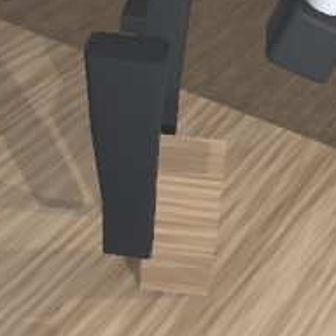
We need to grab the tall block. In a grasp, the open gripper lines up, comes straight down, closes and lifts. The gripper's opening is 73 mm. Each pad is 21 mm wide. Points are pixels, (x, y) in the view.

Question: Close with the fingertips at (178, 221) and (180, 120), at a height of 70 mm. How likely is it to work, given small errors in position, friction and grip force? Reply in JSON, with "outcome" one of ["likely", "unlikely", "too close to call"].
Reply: {"outcome": "likely"}
